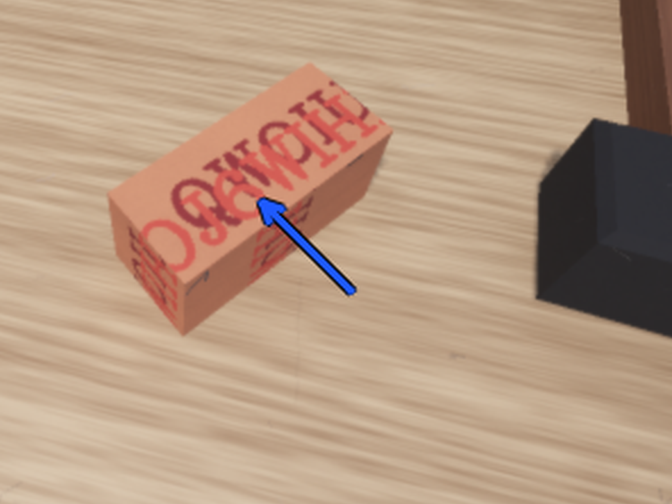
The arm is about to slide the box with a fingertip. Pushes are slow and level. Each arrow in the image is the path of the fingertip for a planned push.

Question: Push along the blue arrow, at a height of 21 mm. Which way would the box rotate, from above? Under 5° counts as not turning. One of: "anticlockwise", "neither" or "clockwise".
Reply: neither
